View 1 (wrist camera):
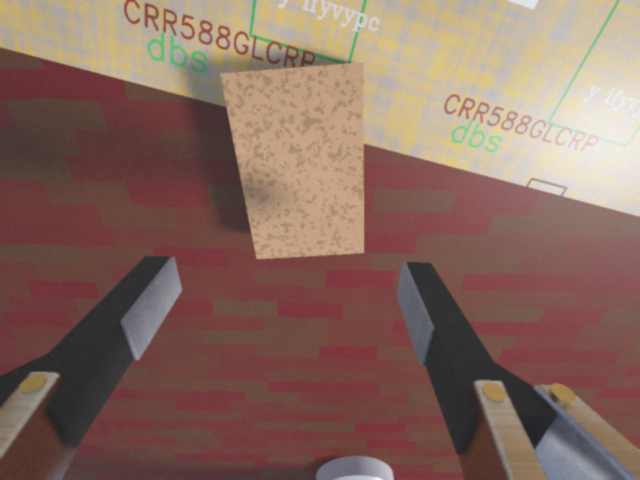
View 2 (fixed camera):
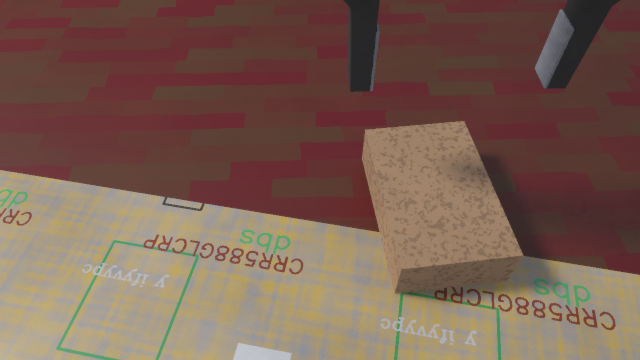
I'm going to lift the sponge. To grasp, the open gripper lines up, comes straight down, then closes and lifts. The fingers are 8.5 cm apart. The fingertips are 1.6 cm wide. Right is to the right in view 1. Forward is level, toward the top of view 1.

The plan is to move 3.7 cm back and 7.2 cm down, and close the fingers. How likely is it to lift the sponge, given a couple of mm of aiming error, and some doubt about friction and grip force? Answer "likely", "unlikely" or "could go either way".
unlikely
